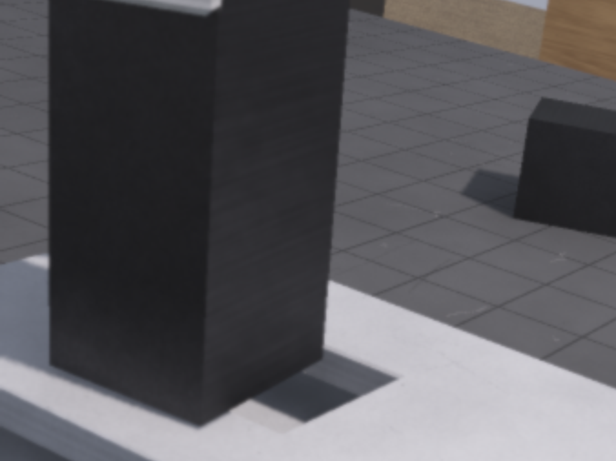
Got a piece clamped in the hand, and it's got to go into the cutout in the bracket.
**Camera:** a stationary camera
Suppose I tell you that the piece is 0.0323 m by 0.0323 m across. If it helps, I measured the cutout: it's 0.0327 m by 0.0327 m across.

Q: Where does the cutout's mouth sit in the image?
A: (271, 371)
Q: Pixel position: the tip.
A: (190, 362)
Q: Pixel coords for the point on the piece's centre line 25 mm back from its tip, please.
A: (195, 227)
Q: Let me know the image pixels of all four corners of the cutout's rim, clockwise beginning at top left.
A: (133, 366), (262, 320), (400, 376), (281, 432)
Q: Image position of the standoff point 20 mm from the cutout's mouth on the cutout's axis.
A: (281, 266)
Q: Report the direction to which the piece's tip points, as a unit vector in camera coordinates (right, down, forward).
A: [-0.14, 0.92, 0.37]
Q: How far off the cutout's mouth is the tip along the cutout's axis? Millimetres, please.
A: 2 mm
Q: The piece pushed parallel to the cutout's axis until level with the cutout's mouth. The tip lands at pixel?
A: (189, 370)
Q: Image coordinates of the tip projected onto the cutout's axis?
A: (271, 363)
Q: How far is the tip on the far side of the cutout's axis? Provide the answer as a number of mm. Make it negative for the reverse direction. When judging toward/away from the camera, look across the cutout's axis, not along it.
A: -2
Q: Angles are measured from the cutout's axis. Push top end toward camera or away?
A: away
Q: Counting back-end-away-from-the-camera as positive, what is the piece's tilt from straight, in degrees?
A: -2 degrees
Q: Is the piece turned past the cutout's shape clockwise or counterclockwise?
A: counterclockwise
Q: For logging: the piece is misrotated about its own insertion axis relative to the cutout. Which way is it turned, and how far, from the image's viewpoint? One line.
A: counterclockwise 3 degrees
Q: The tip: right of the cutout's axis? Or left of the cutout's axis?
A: left
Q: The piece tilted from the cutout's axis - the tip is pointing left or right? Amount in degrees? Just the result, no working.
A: 2° right
